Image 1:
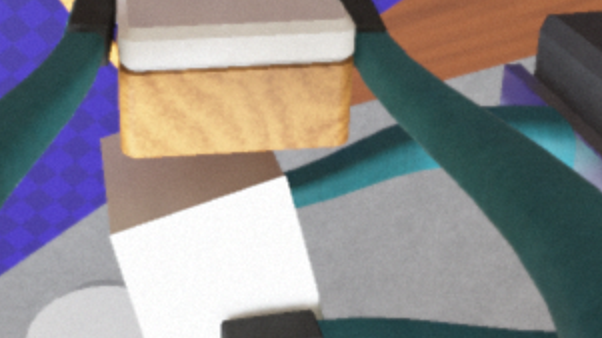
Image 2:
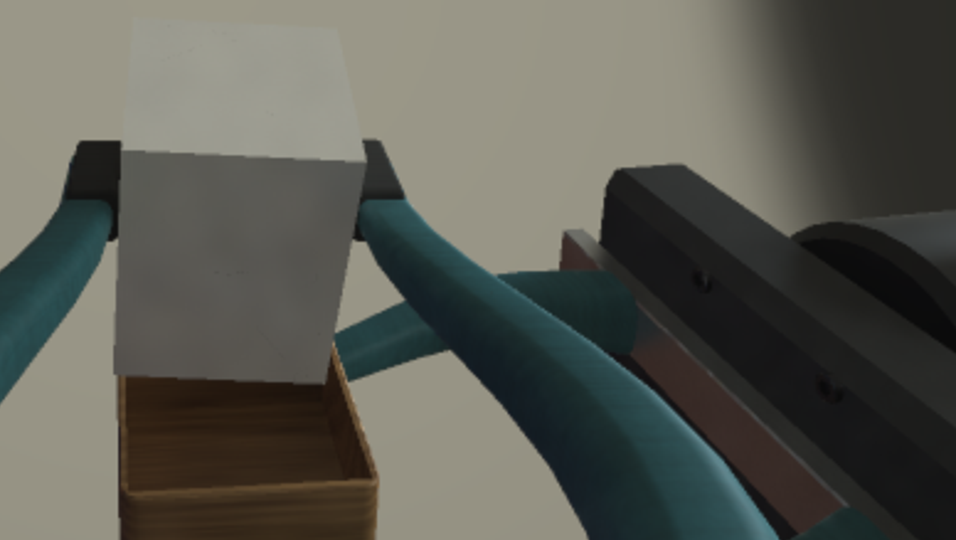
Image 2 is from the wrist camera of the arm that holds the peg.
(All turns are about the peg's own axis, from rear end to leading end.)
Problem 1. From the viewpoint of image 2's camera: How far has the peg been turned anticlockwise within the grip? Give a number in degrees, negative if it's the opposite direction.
0
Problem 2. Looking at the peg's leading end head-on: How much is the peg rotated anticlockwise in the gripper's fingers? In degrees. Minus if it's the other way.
0
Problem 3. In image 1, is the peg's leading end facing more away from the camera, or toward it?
Toward
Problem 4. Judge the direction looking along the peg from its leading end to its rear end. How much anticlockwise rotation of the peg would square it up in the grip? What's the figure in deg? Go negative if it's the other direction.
0
